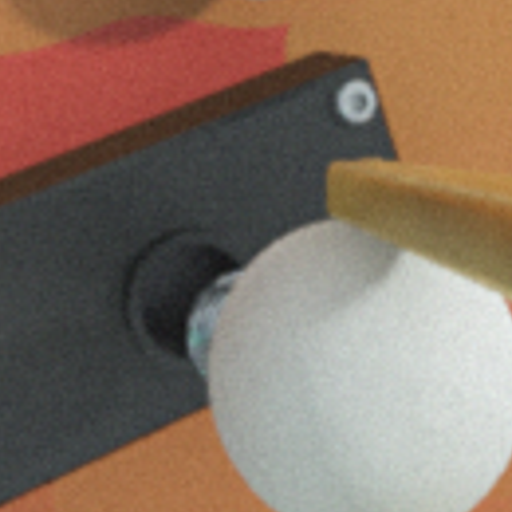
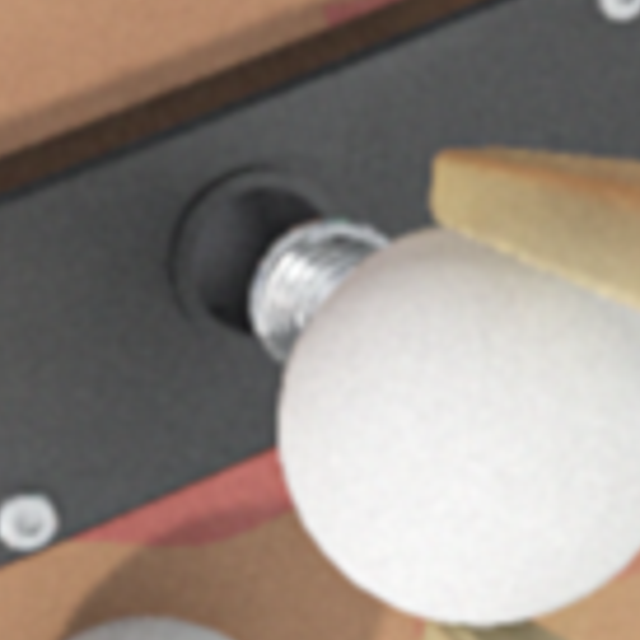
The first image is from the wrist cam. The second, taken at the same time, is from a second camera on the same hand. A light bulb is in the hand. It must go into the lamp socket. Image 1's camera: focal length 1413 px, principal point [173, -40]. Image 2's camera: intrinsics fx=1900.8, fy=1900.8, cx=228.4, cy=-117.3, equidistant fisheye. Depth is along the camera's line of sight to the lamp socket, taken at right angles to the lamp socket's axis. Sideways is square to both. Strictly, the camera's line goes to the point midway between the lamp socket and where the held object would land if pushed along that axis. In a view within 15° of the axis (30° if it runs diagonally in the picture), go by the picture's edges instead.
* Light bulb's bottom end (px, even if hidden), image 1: [240, 331]
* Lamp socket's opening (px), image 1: [195, 301]
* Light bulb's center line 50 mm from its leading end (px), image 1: [413, 392]
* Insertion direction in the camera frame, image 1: [-0.33, 0.00, 0.94]
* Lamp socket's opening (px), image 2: [264, 262]
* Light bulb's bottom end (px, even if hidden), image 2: [323, 292]
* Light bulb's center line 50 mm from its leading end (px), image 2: [544, 471]
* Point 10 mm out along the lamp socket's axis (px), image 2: [296, 278]
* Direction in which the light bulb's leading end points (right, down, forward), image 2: [-0.33, -0.11, 0.94]
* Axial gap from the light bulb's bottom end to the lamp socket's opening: 18.0 mm
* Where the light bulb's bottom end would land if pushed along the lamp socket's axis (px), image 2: [264, 261]
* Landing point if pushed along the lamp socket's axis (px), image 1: [196, 302]
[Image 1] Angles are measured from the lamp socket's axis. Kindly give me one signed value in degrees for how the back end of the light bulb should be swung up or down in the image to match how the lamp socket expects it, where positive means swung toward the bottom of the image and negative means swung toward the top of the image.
+7°
